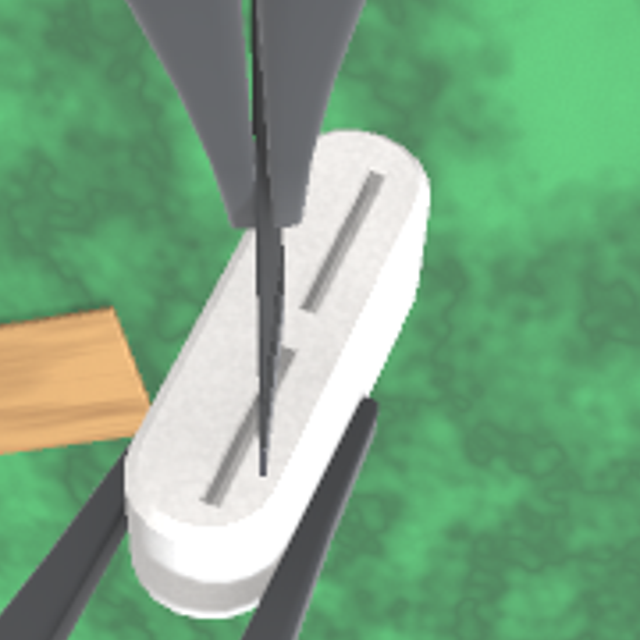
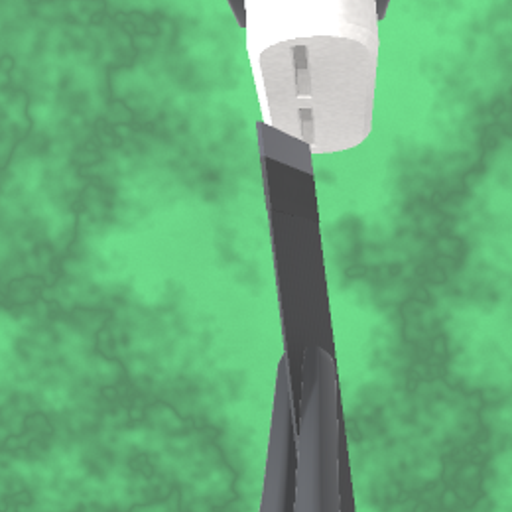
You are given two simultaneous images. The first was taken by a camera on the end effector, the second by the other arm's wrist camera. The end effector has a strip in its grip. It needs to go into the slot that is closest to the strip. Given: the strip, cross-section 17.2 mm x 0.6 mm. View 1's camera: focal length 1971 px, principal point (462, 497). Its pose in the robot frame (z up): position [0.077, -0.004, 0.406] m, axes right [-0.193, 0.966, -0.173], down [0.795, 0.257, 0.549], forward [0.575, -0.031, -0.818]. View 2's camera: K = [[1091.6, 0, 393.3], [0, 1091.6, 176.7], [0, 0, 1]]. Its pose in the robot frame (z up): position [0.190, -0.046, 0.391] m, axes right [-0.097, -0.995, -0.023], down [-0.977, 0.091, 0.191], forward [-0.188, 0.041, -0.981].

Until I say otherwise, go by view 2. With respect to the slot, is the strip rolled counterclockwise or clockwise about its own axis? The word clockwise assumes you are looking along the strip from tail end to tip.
Counterclockwise
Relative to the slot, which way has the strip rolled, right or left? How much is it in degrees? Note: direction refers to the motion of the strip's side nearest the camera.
Left, 18°
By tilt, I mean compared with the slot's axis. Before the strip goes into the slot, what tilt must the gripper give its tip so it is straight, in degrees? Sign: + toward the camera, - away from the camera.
-5°
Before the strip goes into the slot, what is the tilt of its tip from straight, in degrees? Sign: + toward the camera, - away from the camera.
+5°
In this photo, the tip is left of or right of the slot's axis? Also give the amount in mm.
Left, 2 mm
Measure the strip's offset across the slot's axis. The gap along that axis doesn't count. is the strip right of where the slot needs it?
no
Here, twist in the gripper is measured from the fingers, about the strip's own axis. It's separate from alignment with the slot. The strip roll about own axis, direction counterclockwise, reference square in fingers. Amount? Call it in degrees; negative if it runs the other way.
-9
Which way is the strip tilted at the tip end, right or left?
Left
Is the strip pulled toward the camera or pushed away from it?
pulled
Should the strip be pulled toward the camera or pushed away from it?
pushed
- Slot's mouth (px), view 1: (250, 422)
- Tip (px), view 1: (272, 396)
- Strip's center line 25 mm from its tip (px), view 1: (269, 197)
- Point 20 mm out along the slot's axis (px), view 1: (252, 296)
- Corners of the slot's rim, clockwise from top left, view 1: (281, 343), (296, 349), (218, 505), (202, 499)
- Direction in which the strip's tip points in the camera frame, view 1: [-0.07, 0.57, 0.82]
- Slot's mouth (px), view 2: (301, 73)
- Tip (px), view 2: (284, 133)
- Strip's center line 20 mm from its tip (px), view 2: (305, 301)
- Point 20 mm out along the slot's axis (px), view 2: (311, 234)
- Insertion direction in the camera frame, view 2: [-0.08, -0.97, 0.25]
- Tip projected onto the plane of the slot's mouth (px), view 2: (280, 71)
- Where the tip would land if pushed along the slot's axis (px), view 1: (270, 442)
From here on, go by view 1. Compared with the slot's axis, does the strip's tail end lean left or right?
Left
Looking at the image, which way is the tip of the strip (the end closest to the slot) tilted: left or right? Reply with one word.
right
